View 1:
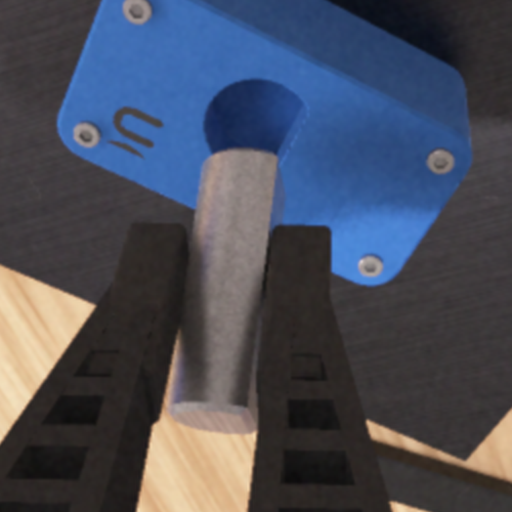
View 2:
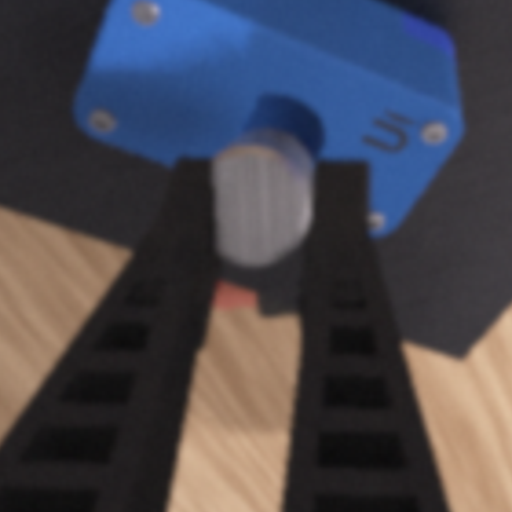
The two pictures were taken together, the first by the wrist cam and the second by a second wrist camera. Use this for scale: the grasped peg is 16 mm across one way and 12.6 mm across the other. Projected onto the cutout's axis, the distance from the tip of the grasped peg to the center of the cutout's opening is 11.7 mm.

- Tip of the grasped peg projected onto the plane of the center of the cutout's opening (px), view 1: (262, 134)
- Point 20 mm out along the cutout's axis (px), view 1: (244, 193)
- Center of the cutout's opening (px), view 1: (259, 131)
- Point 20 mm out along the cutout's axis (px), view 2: (266, 209)
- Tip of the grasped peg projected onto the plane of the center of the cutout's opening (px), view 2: (271, 133)

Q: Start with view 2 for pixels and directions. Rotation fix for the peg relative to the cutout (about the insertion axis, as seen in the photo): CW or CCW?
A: CW

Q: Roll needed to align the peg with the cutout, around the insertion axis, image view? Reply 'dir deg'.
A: cw 28
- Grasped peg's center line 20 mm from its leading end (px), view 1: (238, 288)
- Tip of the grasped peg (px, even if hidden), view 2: (267, 174)

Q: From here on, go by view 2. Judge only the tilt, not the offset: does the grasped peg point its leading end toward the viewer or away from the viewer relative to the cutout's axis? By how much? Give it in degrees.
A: 33° away

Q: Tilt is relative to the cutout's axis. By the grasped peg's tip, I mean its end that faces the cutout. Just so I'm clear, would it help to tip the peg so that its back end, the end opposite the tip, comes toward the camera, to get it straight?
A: No
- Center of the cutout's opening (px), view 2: (274, 136)
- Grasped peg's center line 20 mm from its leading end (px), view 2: (259, 188)
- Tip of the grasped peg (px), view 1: (253, 169)
